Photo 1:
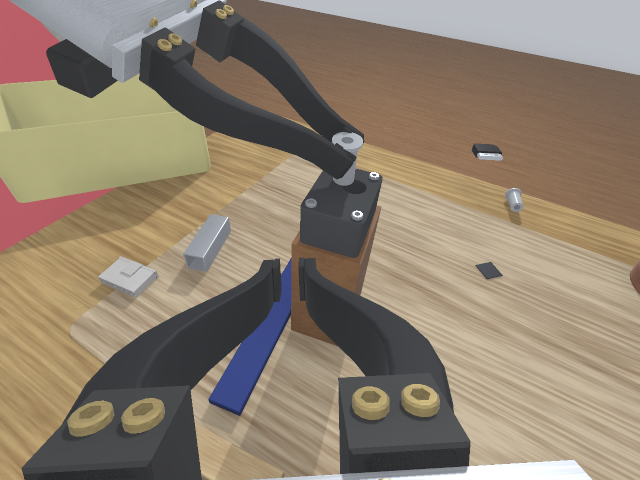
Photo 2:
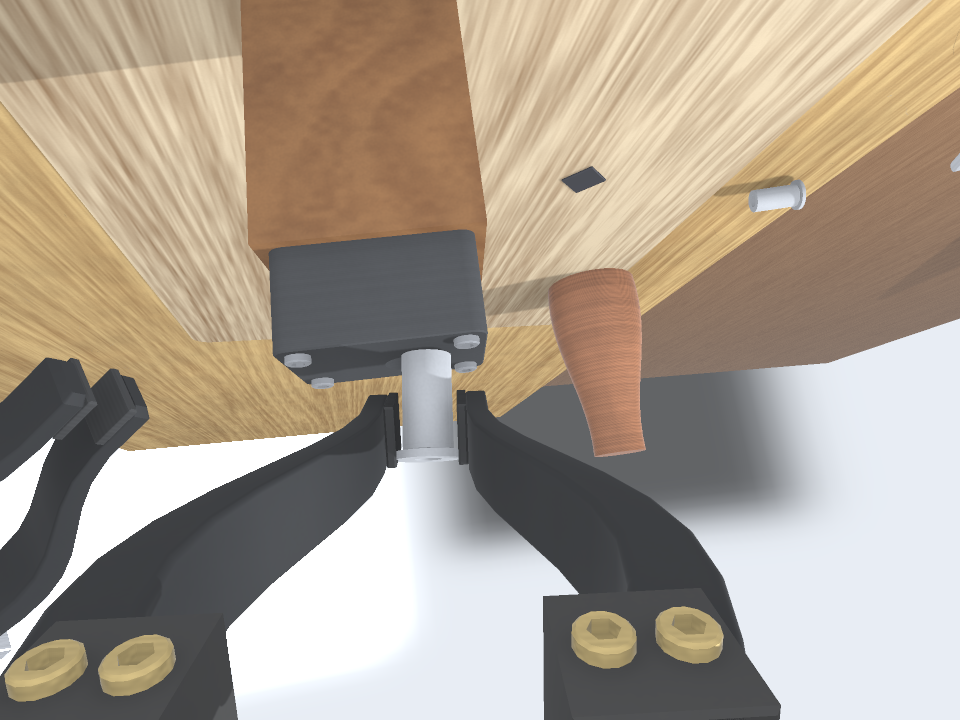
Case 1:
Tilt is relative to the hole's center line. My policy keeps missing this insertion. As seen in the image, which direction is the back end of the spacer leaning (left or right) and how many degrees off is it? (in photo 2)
Left, 4 degrees
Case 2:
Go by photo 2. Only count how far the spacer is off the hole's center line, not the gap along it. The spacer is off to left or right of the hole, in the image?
Right
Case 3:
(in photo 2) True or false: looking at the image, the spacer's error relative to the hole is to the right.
True
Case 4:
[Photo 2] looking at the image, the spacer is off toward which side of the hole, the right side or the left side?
the right side
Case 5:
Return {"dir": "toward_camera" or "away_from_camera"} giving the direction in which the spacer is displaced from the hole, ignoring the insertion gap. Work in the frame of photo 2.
{"dir": "toward_camera"}
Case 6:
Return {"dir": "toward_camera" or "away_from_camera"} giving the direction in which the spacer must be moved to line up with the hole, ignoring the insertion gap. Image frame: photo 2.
{"dir": "away_from_camera"}
